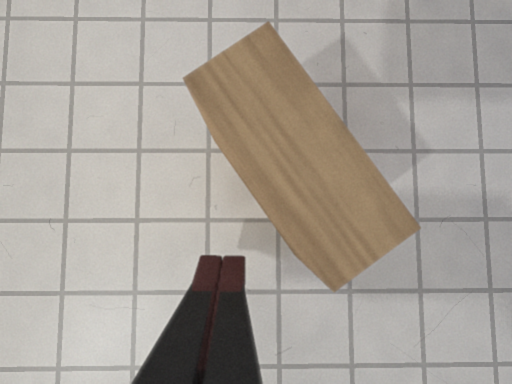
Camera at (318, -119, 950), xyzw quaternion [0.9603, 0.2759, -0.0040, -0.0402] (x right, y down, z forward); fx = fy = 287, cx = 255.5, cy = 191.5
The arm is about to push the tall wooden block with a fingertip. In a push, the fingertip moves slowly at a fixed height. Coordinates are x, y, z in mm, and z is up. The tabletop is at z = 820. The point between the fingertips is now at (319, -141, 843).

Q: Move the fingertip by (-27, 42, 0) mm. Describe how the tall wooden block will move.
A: It slides, and turns clockwise by about 15° (seen from above).
